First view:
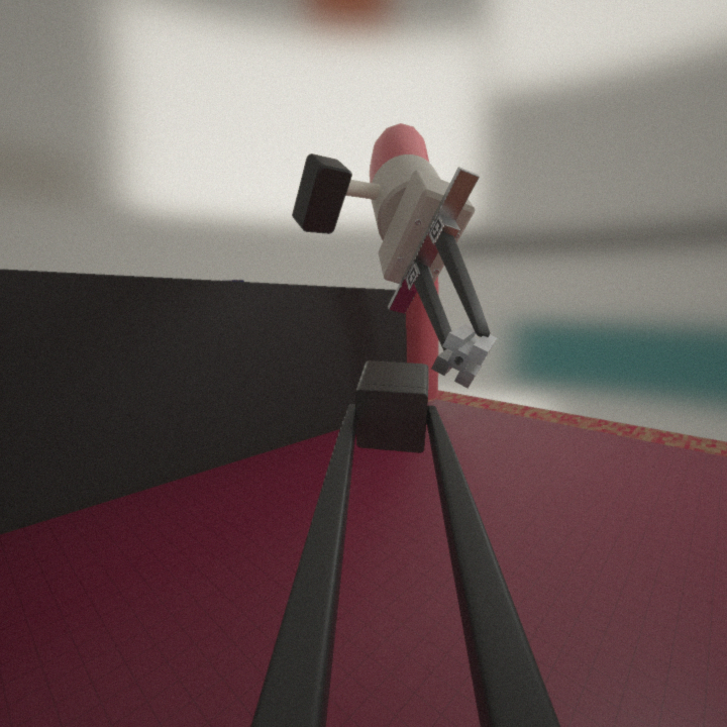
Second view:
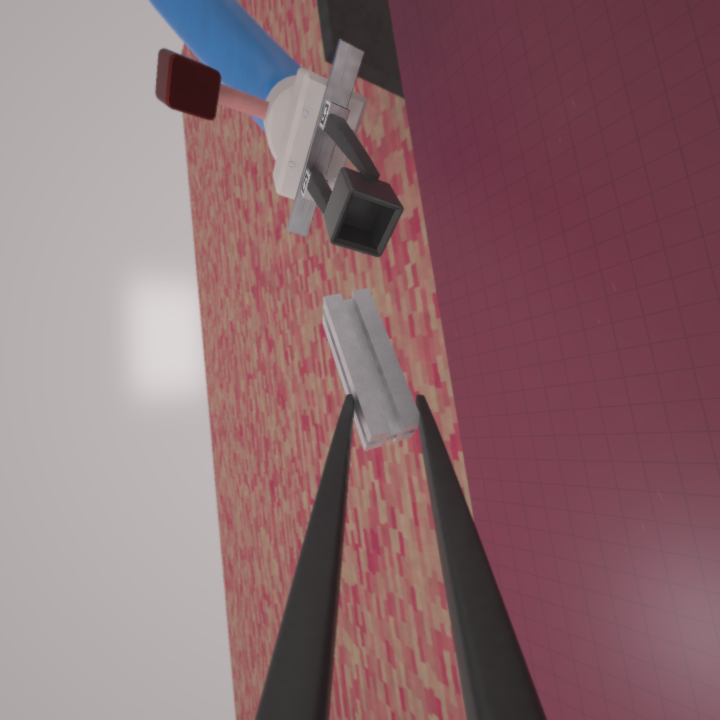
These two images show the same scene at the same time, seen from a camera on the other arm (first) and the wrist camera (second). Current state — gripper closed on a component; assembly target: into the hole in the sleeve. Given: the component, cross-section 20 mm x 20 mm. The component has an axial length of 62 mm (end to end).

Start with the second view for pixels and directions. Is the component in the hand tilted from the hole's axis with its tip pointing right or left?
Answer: Left

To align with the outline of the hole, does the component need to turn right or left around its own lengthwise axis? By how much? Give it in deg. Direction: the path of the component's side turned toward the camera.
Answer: Right, 21°

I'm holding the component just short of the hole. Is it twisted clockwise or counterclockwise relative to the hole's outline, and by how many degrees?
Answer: Counterclockwise, 21 degrees.

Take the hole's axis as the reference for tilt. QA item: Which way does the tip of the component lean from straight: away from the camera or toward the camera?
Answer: The tip leans 20° toward the camera.

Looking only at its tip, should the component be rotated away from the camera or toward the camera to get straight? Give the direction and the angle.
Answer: Away from the camera, 20°

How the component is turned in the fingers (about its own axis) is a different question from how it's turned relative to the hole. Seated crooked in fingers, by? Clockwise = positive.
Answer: +8°

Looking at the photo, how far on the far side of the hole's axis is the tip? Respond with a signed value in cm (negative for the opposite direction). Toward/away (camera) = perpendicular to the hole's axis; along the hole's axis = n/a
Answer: +1.94

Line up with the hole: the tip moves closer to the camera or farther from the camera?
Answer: Closer

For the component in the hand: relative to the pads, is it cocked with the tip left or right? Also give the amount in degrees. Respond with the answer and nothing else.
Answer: Left, 19°

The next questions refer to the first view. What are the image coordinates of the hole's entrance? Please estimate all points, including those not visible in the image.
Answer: (396, 389)

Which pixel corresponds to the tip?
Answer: (458, 360)

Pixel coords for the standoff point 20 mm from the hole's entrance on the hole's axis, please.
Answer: (399, 369)

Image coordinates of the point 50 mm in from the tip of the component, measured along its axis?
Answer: (471, 347)

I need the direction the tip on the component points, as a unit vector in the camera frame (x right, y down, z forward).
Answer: [-0.37, 0.16, -0.91]

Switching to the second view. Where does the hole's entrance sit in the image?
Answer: (366, 225)

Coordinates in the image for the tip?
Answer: (344, 305)

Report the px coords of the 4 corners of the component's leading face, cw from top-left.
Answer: (323, 296), (368, 287), (363, 314), (322, 322)

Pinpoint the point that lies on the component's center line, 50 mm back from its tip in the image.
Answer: (381, 407)

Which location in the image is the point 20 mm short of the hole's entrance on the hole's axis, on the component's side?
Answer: (375, 248)

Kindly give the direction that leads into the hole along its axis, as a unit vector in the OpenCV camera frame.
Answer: [-0.18, -0.70, 0.69]

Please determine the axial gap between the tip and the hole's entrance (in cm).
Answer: 2.51 cm

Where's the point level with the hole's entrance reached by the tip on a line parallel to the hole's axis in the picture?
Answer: (336, 274)

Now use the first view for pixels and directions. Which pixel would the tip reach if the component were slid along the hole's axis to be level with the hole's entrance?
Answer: (462, 385)

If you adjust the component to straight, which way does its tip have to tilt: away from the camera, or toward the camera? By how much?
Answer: Away from the camera, 15 degrees
